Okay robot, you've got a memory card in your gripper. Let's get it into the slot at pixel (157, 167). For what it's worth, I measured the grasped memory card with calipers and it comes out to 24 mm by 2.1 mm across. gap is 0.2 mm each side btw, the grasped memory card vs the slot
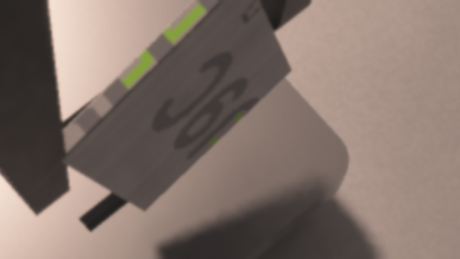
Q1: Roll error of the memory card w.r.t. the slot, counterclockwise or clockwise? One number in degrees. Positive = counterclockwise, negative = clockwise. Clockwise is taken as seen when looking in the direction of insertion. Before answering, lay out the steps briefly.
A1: Across its leading end, its midline runs from x=139, y=205 to x=286, y=64
Matched to the slot, that would run from x=139, y=205 to x=286, y=64
So it's rolled about 0°
=> 0
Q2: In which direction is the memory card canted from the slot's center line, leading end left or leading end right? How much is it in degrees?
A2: 13° right
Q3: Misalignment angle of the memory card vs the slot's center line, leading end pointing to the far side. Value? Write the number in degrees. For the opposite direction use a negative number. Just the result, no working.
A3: 13
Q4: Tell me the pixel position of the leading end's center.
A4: x=211, y=136
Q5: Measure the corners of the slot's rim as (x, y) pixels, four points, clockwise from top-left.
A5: x=78, y=218, x=223, y=103, x=236, y=117, x=90, y=232
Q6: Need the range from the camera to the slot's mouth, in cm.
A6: 15.2 cm
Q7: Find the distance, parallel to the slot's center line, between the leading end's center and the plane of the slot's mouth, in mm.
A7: 9.1 mm
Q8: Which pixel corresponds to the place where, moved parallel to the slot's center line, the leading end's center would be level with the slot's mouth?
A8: x=208, y=167
